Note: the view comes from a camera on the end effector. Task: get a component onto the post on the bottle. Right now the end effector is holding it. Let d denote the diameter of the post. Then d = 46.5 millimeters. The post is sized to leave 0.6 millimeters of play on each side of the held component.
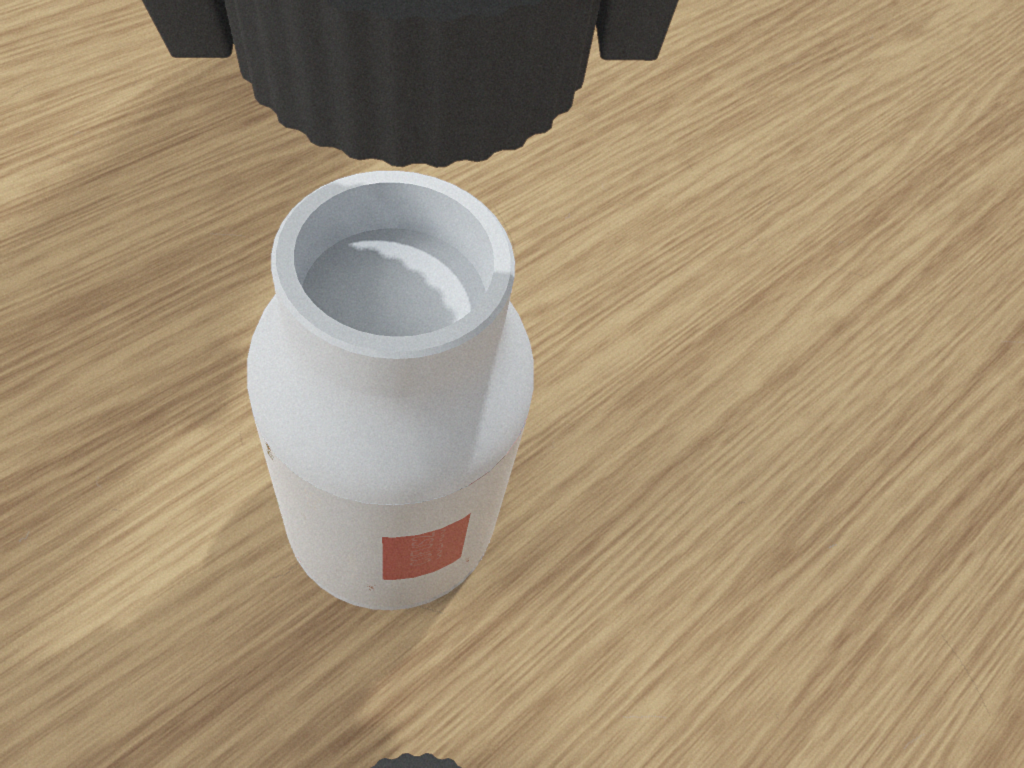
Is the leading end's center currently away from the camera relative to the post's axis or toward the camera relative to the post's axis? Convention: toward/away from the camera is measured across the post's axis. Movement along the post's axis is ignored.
away
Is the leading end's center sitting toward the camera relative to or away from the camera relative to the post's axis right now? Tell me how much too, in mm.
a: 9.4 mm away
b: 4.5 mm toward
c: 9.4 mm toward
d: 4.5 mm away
d
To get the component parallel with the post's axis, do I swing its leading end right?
no
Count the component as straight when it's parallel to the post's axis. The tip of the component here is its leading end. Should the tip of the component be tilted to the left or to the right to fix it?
The tip should be tilted to the left.
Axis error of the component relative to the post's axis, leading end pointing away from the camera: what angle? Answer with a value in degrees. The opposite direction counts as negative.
1
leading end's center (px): (415, 41)
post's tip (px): (395, 254)
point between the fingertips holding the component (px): (418, 21)
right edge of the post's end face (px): (510, 260)
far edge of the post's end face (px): (398, 171)
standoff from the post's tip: 44.2 mm
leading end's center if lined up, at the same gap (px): (398, 59)
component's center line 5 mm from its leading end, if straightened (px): (416, 11)
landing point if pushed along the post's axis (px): (408, 237)
